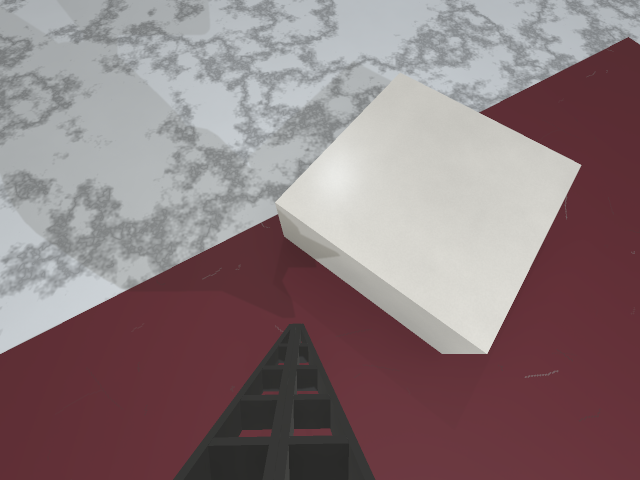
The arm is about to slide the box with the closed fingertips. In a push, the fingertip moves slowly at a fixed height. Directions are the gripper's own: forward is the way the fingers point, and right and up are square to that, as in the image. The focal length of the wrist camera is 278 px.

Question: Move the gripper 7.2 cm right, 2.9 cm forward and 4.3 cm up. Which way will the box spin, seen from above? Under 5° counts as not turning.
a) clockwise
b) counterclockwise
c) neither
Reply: b

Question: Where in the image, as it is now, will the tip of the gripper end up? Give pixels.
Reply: (418, 238)

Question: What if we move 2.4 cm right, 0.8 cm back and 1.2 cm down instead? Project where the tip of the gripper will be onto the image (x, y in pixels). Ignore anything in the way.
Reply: (343, 358)

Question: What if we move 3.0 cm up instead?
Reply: (295, 274)

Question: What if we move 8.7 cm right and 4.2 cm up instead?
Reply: (469, 250)
